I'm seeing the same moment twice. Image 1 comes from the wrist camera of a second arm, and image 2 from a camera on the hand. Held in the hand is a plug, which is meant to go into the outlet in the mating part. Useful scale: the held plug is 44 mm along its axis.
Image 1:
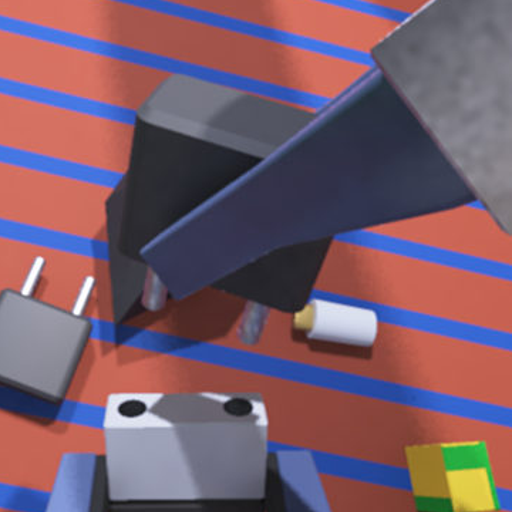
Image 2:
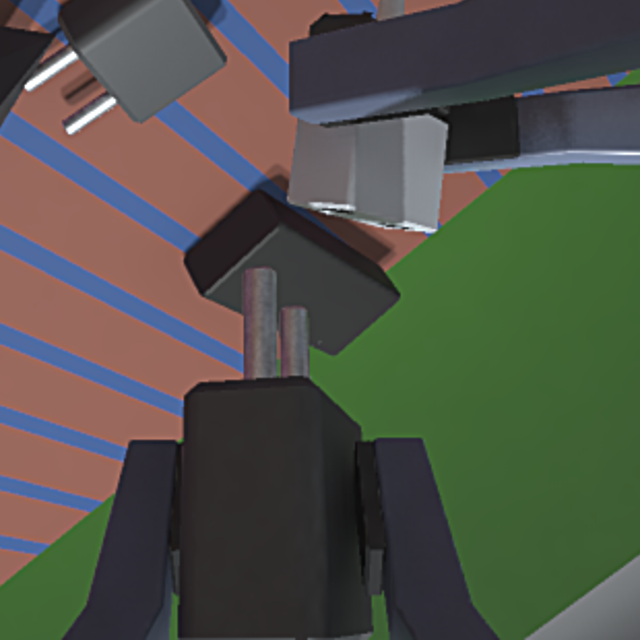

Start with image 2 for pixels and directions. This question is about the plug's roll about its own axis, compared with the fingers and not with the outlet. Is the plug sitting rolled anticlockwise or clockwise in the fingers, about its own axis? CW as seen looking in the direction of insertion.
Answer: Anticlockwise
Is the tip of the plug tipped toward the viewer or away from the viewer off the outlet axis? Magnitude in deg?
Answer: 18° away
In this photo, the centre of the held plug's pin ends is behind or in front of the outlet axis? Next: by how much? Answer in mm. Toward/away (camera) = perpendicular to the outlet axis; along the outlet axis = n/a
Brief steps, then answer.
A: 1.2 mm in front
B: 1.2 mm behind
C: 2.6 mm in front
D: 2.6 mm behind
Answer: Image 2: tip at (277, 290), outlet at (366, 219)
Image 1: tip at (199, 320), outlet at (185, 407)
Let g be the gap along the axis, d the offset away from image 2's camera, and s the offset to the right in image 2
s ≈ -11.0 mm
In image 2 it looks 11.6 mm out along the axis: 1.0 g + 0.07 d = 11.6
In image 1 it looks 3.1 mm across the axis (right is positive): -0.87 d - 0.49 s = 3.1
Solving: g = 11.4 mm, d = 2.6 mm
=> D
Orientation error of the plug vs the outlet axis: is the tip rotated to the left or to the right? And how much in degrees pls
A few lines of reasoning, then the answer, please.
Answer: Tip at (277, 290)
30 mm back along its center line: (282, 523)
If it were straight, that would be at (248, 514)
The difference has a component of 36.2 px to the right
At about 7.69 px/mm, that's 36.2 / 7.69 = 4.7 mm
Its tail end leans asin(4.7 / 30) = 9° that way, so its tip points to the left
=> 9° left
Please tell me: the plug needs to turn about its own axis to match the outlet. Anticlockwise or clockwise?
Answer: Anticlockwise
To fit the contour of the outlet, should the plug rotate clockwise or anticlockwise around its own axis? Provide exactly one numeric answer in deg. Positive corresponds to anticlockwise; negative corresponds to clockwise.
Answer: +17
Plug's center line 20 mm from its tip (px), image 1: (221, 239)
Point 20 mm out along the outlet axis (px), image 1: (183, 308)
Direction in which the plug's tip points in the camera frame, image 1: [-0.16, 0.79, 0.59]
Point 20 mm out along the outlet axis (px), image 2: (349, 366)
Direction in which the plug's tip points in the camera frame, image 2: [0.00, -0.89, 0.46]
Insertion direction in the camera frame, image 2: [0.14, -0.98, 0.15]
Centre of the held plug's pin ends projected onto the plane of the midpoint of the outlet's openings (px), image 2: (287, 209)
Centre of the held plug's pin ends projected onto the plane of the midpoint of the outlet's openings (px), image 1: (200, 372)
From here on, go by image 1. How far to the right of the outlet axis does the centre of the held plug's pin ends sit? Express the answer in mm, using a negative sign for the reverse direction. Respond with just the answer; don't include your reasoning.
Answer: +2.9
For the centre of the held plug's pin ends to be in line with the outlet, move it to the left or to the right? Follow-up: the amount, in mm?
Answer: 2.9 mm left
